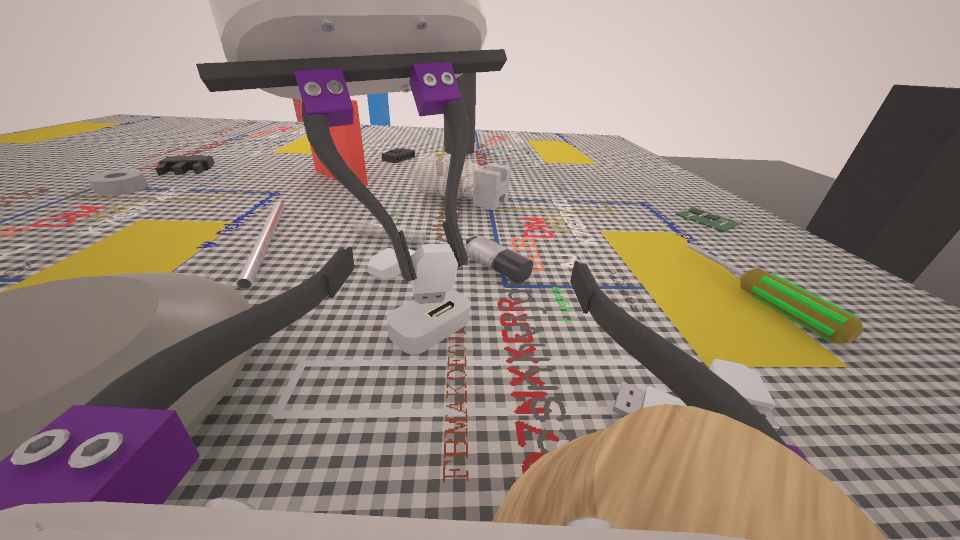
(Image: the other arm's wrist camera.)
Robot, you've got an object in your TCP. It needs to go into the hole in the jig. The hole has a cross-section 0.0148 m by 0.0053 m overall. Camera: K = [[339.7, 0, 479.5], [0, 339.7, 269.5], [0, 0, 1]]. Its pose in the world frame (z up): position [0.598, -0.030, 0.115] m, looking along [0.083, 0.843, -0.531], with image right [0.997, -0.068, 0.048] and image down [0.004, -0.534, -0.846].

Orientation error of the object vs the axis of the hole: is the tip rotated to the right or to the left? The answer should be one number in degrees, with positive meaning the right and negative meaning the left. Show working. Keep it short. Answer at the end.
Tip at [429, 300]
30 mm back along its center line: [437, 248]
If it were straight, that would be at [427, 242]
The difference has a component of 9.3 px to the right
At about 2.43 px/mm, that's 9.3 / 2.43 = 3.8 mm
Its top leans asin(3.8 / 30) = 7° that way, so its tip points to the left
Final answer: -7
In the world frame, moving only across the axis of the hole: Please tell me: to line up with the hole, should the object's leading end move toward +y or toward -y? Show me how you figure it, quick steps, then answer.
Move to the right ≈ 5.7 mm, along [1.00, 0.06, 0.00]
Move further from the camera ≈ 1.7 mm, along [-0.06, 1.00, 0.00]
y: 5.7 × 0.06 + 1.7 × 1.0 = 2.0 mm
Final answer: +y
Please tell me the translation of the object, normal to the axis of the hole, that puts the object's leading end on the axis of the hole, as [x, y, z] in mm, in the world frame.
[5.6, 2.0, 0.0]
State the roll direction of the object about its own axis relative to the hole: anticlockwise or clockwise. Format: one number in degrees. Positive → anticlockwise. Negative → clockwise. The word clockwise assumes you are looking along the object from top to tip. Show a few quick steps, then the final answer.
Across its tip, its midline runs from [414, 301] to [444, 298]
Matched to the hole, that would run from [417, 306] to [441, 294]
So it's rolled about 28° clockwise
Final answer: -28
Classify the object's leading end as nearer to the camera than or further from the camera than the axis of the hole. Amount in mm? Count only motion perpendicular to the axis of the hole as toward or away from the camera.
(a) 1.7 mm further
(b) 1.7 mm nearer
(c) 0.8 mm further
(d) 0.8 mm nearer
b
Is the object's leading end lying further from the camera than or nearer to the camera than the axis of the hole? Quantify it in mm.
1.7 mm nearer
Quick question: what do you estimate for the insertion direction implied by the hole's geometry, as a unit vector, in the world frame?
[0.00, 0.00, -1.00]
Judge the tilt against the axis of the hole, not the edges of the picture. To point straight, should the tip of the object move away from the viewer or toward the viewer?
toward
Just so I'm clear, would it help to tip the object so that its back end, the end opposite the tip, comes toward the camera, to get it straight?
No
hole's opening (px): [442, 309]
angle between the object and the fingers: 47°
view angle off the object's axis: 45°
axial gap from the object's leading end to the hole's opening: 7.2 mm
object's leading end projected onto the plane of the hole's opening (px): [430, 312]
